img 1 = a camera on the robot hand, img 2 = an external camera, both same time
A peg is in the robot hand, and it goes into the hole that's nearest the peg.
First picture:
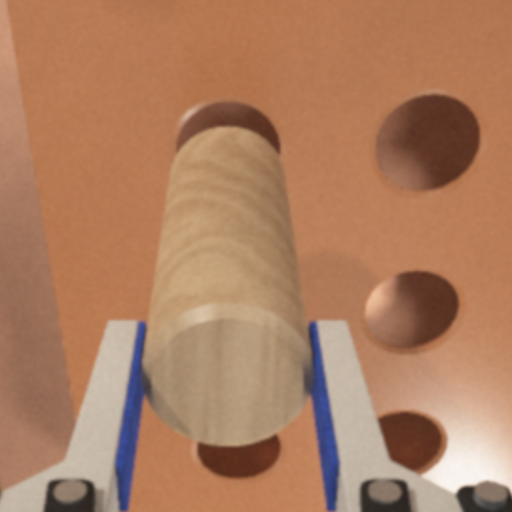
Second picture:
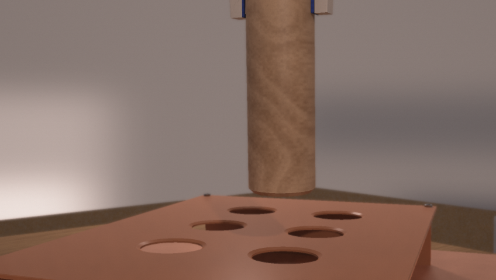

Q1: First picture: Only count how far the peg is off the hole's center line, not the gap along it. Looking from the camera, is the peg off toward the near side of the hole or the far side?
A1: Near side
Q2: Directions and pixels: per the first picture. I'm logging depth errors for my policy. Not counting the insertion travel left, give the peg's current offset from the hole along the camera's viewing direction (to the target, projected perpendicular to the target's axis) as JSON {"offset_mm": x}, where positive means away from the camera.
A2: {"offset_mm": -6.1}
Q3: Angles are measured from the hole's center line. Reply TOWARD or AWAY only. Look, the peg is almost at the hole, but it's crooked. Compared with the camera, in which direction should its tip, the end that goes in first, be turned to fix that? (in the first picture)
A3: TOWARD
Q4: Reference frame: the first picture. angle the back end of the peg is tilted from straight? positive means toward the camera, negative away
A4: +3°
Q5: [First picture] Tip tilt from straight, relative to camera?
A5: 3° away from the camera.
